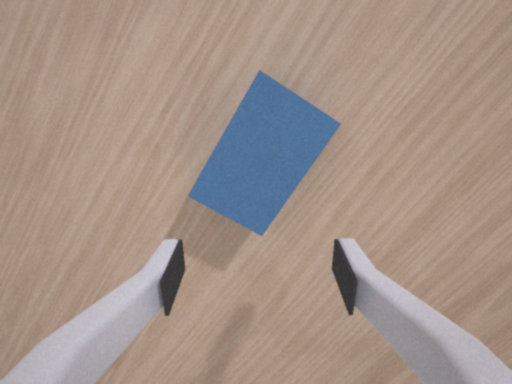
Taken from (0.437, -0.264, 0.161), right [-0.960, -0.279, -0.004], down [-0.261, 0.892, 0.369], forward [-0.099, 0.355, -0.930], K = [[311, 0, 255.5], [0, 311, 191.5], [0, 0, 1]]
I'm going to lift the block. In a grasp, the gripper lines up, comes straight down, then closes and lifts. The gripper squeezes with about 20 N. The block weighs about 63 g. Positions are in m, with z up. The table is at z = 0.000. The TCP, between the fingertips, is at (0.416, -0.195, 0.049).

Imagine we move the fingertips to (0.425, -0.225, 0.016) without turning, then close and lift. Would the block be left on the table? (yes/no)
no

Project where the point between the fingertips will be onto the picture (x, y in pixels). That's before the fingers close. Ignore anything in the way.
(259, 159)

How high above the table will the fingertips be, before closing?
0.016 m

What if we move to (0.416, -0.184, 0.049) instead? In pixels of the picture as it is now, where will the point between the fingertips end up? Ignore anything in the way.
(251, 274)

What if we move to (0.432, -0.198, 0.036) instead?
(227, 222)

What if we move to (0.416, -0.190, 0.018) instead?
(255, 227)

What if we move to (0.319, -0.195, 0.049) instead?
(466, 306)

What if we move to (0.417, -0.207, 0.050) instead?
(265, 229)

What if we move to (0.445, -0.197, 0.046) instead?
(193, 228)
